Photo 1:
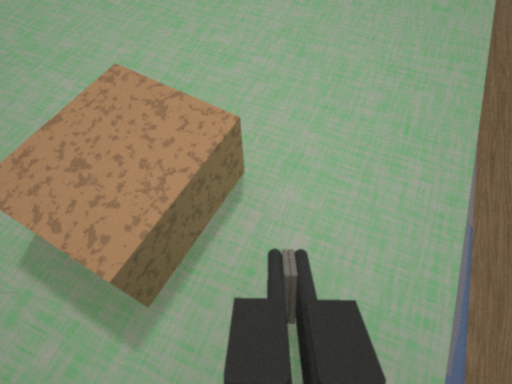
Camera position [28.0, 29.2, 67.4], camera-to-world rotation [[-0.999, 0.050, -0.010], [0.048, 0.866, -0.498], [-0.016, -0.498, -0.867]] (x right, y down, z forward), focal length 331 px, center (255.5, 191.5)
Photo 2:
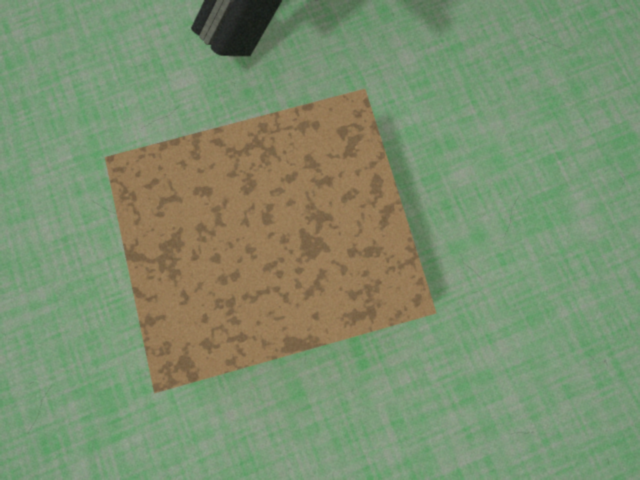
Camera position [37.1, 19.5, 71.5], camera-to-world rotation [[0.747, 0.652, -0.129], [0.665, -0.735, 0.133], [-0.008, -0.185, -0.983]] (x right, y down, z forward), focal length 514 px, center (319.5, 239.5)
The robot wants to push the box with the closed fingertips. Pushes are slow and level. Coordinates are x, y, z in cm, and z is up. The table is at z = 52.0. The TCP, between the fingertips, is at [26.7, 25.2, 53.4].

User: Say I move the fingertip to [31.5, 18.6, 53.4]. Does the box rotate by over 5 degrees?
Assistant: Yes.

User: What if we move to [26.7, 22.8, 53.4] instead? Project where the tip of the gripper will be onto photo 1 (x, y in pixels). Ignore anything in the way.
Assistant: [281, 220]
